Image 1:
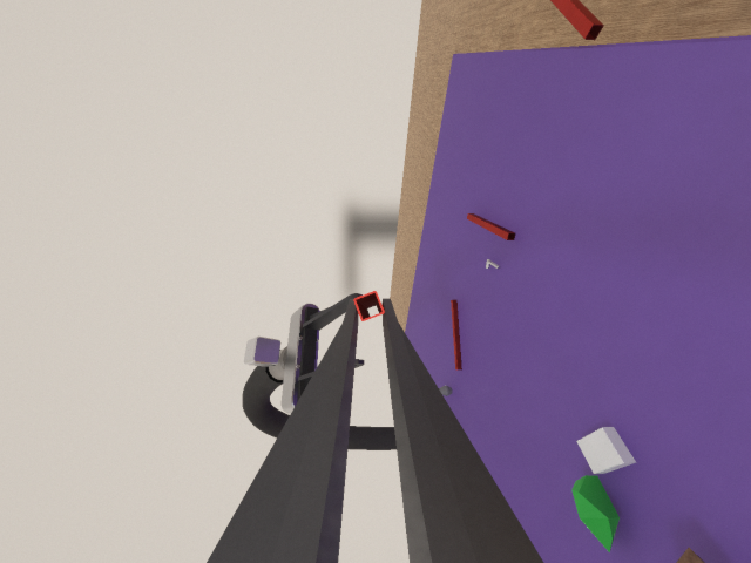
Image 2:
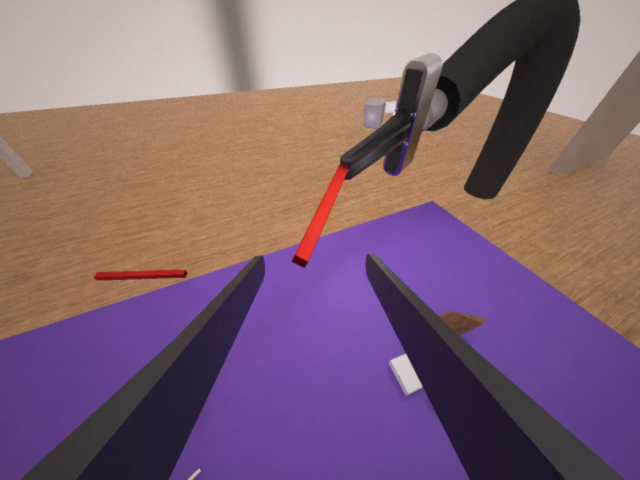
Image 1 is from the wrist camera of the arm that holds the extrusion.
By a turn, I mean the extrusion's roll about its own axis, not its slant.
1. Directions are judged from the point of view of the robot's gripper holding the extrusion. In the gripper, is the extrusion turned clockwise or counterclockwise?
Counterclockwise
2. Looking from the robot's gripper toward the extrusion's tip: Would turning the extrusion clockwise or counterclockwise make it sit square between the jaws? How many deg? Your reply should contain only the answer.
Clockwise, 20°
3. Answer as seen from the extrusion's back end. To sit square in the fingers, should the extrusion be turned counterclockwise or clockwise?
Clockwise
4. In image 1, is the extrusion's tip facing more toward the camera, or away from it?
Away
